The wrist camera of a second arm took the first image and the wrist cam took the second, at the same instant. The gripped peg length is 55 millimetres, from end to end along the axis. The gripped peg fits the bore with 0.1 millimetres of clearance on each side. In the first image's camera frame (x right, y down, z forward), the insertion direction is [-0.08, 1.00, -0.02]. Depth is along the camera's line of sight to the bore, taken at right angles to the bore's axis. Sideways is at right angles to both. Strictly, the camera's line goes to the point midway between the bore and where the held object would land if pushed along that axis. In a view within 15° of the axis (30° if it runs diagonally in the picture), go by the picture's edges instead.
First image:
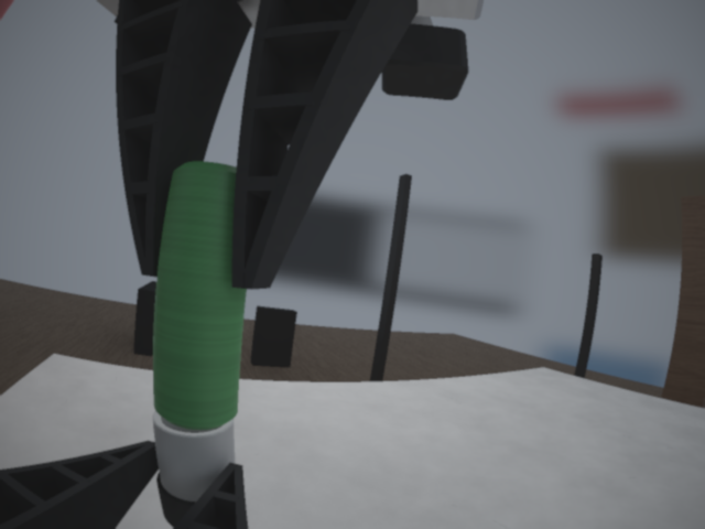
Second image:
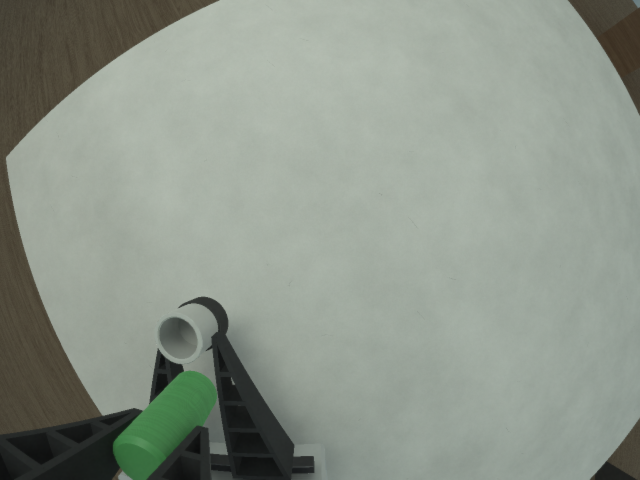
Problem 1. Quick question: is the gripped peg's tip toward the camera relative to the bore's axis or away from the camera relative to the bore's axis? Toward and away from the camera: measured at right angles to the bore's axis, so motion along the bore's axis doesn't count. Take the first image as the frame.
Toward
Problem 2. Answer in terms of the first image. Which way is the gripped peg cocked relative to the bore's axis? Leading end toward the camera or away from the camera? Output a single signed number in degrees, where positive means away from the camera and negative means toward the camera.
1
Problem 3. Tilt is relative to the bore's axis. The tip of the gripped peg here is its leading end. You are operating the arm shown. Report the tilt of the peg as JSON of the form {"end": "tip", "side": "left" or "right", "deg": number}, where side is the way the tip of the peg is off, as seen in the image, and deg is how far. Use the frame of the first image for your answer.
{"end": "tip", "side": "left", "deg": 2}
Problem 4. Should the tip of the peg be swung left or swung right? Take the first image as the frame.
It should be swung right.
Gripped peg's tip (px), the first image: (195, 412)
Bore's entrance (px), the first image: (192, 416)
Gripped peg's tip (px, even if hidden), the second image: (196, 390)
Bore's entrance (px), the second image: (177, 339)
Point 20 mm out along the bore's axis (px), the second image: (156, 352)
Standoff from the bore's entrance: 12 mm
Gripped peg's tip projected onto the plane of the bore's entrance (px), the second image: (205, 379)
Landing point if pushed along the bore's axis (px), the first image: (199, 455)
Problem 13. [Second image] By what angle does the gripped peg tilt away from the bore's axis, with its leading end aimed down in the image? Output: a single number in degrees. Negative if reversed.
-2
